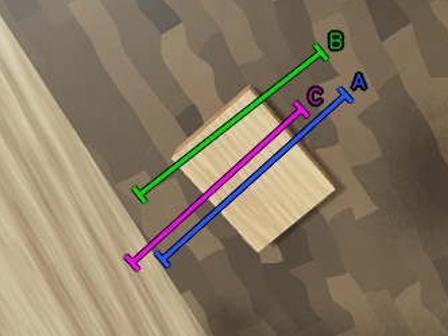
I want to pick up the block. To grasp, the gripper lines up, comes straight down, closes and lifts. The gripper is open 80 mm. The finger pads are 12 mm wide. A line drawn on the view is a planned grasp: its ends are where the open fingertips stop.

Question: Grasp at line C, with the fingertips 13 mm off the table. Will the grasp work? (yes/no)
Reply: yes
